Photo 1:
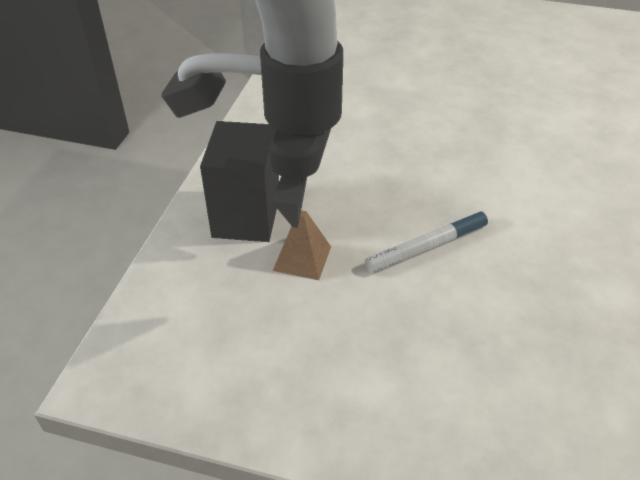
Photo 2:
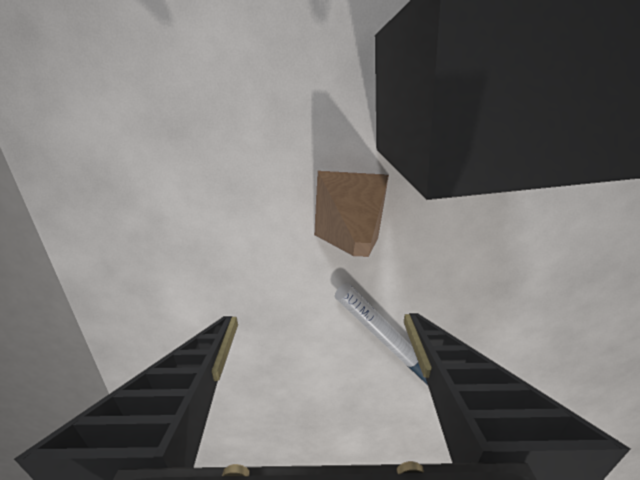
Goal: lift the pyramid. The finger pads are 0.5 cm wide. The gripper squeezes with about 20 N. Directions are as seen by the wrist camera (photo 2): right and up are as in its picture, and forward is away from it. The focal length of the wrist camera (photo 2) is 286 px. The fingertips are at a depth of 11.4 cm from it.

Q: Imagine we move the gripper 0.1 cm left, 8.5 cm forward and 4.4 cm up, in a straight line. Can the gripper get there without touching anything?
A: No.

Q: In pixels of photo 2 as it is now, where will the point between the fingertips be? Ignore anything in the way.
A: (319, 221)
